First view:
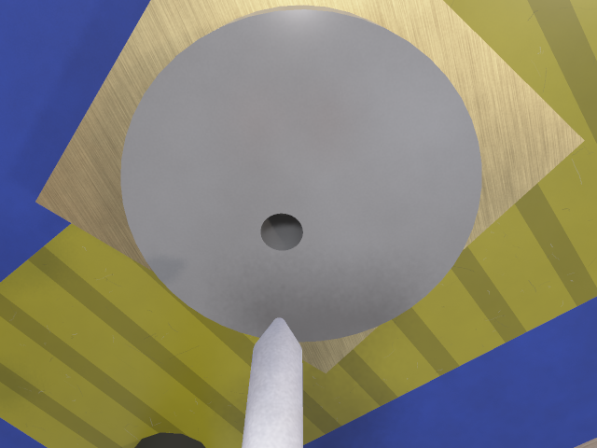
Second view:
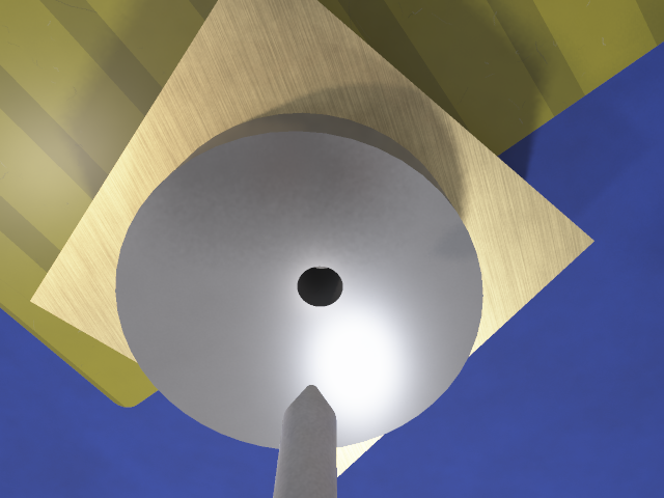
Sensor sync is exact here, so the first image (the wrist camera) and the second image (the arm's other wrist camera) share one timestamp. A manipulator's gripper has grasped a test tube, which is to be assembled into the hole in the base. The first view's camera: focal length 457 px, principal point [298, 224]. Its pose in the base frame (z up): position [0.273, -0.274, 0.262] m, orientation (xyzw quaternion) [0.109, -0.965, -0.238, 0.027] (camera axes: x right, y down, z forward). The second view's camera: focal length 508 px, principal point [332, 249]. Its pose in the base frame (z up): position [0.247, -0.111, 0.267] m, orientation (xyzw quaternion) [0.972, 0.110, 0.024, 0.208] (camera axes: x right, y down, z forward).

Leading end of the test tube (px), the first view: [279, 322]
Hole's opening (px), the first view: [281, 232]
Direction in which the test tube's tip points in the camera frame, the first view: [0.00, -0.50, 0.87]
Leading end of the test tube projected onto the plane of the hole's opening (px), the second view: [317, 289]
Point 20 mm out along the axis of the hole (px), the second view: [318, 317]
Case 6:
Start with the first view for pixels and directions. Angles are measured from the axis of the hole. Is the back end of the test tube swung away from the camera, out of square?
Yes
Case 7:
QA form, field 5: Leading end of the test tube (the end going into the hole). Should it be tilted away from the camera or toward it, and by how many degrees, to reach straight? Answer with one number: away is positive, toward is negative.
2°
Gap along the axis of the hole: 52.2 mm
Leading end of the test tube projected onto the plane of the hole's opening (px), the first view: [284, 229]
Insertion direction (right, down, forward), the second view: [0.00, -0.41, 0.91]
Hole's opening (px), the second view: [320, 286]
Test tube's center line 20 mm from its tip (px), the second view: [308, 448]
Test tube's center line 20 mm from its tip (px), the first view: [276, 380]
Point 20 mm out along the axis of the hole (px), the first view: [279, 261]
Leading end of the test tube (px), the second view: [311, 389]
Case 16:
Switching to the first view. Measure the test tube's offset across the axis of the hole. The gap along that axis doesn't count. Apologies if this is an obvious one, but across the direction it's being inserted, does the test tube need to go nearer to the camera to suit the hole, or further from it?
further
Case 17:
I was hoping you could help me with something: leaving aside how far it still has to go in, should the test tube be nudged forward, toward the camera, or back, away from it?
back
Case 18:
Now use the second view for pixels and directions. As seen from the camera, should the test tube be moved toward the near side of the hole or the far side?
near
